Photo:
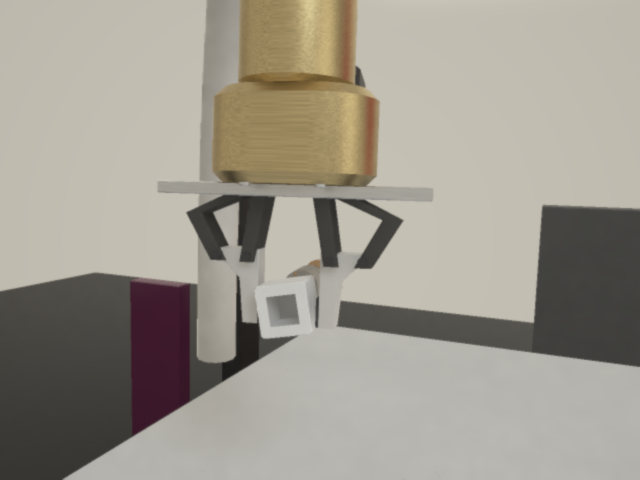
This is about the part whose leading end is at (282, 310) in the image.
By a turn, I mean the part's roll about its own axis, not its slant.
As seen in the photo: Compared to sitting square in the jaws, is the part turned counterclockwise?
Yes
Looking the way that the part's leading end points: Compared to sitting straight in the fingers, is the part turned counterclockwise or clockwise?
Clockwise
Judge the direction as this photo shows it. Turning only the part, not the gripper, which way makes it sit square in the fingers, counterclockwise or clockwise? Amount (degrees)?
Clockwise, 10.3°
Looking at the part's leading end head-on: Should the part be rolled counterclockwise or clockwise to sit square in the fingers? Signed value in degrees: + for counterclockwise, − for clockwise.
-10.3
